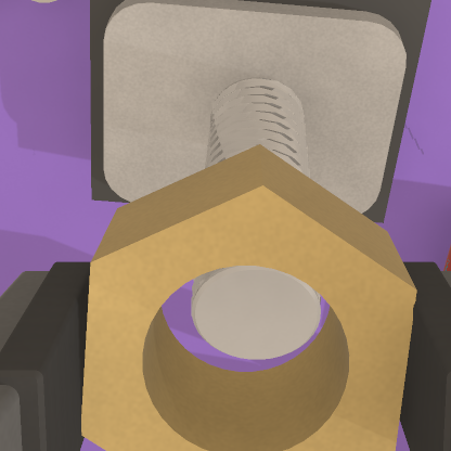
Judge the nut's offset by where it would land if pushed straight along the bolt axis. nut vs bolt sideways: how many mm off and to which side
2 mm, left
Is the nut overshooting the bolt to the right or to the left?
left
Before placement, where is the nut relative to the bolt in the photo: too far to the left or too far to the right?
It's too far to the left.
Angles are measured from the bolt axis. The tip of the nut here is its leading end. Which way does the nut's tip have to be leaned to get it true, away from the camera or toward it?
Toward
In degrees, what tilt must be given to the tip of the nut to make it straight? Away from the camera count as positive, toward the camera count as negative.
-19°
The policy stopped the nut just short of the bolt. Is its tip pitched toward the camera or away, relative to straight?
Its tip is pitched away from the camera.
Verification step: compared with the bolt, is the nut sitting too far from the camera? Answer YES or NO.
NO
